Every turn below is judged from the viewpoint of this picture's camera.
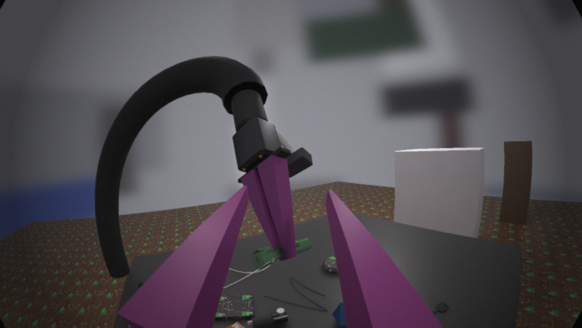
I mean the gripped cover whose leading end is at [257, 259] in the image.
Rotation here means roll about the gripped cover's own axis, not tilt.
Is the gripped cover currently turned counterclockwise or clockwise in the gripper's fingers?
counterclockwise
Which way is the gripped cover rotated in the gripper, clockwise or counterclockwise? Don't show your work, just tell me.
counterclockwise
